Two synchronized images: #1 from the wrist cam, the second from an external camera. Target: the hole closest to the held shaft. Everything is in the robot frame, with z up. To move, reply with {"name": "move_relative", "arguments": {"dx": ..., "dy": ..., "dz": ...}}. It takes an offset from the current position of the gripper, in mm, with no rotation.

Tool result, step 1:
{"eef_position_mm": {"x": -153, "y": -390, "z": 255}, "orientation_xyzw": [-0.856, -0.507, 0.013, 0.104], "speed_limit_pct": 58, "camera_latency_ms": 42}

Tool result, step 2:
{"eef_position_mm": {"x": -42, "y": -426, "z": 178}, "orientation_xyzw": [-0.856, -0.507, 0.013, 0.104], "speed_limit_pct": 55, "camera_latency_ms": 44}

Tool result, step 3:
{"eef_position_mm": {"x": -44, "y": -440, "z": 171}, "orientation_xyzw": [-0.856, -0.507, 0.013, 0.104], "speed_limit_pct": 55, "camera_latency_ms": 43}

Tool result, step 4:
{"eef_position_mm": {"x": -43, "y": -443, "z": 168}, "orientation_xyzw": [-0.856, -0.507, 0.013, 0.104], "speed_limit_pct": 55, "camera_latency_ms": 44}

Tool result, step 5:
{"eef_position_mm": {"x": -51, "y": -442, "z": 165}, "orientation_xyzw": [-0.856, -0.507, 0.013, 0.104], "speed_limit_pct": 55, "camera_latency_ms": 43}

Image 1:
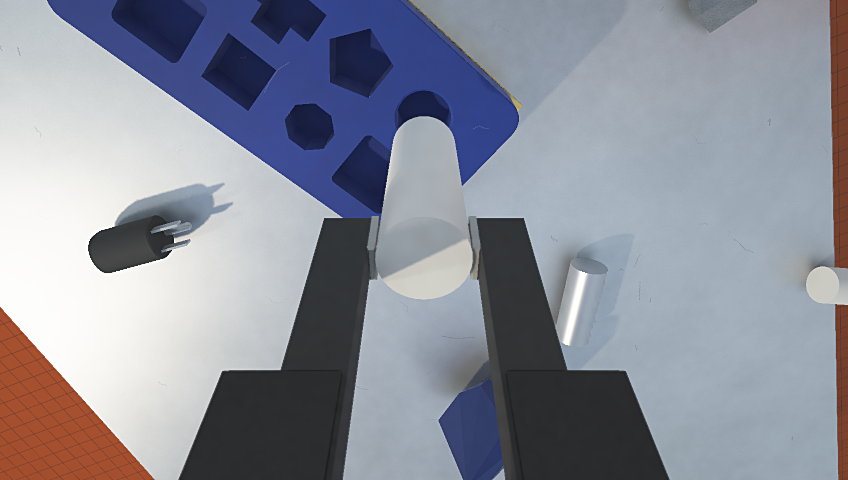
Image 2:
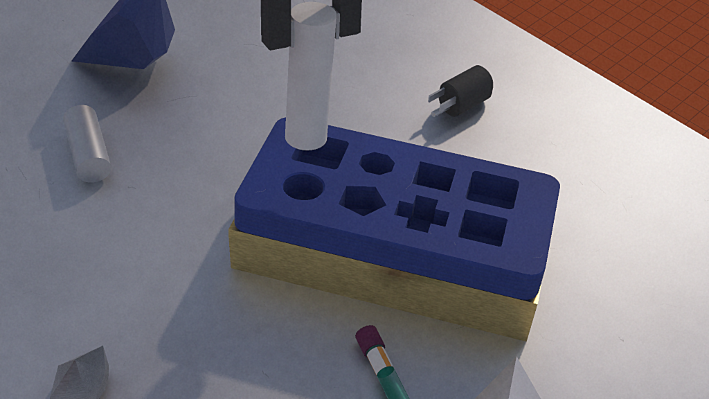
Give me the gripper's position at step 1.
{"x": -153, "y": -390, "z": 255}
